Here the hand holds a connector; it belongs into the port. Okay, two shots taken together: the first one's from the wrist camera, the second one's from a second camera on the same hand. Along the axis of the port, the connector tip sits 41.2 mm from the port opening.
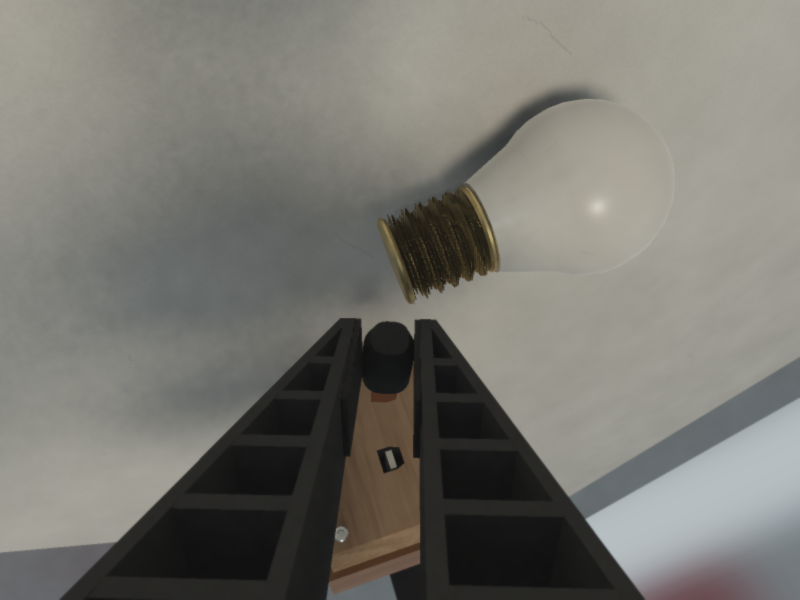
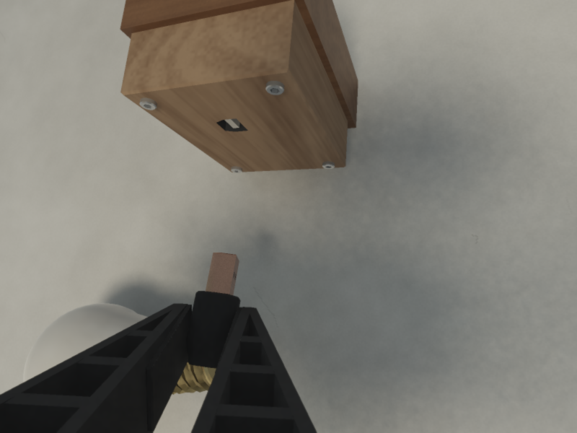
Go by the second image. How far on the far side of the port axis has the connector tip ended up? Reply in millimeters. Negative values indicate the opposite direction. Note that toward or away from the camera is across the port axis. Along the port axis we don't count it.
+3.5
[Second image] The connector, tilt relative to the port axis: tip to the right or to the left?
right
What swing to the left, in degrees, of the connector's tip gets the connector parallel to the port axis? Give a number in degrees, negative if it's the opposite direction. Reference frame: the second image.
+4.2
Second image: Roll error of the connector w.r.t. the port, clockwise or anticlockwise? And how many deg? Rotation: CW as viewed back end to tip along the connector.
19.8° clockwise
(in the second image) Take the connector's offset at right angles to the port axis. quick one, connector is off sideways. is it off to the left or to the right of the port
to the right
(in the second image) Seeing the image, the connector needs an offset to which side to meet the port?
The left
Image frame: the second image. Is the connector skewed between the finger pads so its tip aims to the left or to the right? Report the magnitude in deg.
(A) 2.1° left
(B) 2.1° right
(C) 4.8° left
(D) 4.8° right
D
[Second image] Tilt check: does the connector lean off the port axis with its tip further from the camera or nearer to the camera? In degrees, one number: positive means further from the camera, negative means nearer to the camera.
+5.1
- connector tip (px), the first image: [384, 389]
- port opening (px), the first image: [391, 458]
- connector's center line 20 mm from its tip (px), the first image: [387, 359]
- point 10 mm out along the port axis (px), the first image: [391, 446]
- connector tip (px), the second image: [226, 255]
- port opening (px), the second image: [231, 125]
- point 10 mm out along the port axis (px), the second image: [227, 155]
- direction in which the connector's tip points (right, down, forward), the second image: [0.13, -0.94, 0.31]
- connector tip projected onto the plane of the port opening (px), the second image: [240, 131]
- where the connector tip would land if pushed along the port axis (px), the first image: [384, 447]
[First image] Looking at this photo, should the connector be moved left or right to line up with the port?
It should be moved right.
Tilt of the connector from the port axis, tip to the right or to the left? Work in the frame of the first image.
left
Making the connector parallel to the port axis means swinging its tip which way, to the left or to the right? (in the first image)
right
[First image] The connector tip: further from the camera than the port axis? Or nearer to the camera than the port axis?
further
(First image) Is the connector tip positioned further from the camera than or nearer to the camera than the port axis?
further
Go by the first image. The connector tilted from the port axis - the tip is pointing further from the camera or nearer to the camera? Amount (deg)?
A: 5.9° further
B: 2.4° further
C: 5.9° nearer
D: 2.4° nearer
A
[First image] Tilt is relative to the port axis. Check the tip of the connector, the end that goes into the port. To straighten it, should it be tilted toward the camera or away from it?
Toward the camera
